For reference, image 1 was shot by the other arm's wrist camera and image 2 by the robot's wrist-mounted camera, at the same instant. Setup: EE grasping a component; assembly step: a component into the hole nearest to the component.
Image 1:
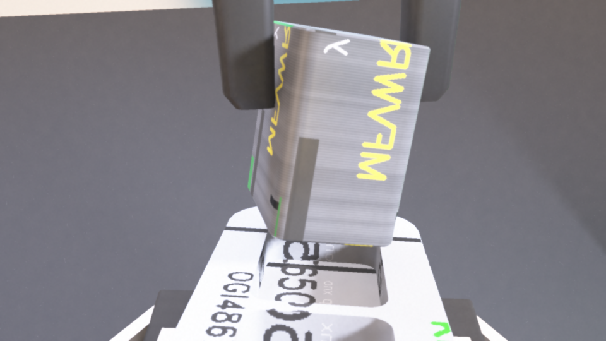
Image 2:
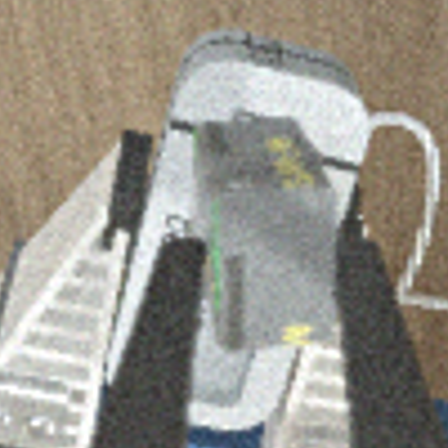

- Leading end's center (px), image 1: x=313, y=213
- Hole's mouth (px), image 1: x=321, y=261
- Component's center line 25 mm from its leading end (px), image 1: x=342, y=35
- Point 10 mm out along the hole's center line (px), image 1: x=325, y=192
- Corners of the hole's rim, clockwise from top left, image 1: x=269, y=225, x=378, y=232, x=390, y=308, x=246, y=299
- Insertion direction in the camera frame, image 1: [-0.04, 0.96, 0.28]
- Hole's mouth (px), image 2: x=249, y=203
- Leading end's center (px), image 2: x=247, y=191
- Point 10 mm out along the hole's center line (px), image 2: x=251, y=232
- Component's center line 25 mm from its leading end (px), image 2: x=275, y=270
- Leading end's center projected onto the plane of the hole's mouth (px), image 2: x=246, y=176
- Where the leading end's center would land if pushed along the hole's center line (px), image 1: x=311, y=248
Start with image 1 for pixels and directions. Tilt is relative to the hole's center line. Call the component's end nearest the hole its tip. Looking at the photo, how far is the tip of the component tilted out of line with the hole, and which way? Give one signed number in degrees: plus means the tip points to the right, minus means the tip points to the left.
-6°
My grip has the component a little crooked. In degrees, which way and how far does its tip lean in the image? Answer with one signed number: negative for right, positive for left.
6°
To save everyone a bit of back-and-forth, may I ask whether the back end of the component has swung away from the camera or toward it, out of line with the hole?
Away
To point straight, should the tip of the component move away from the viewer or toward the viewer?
away
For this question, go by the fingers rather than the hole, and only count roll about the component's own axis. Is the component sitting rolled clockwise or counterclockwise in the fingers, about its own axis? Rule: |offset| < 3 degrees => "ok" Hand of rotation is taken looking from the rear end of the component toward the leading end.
ok
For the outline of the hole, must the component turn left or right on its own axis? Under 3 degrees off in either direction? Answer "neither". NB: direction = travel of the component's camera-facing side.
Left
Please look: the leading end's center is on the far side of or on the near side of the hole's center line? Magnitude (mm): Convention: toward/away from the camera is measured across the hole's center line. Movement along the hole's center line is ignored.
Far side, 4.3 mm
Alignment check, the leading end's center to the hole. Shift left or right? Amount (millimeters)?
Right, 1.5 mm
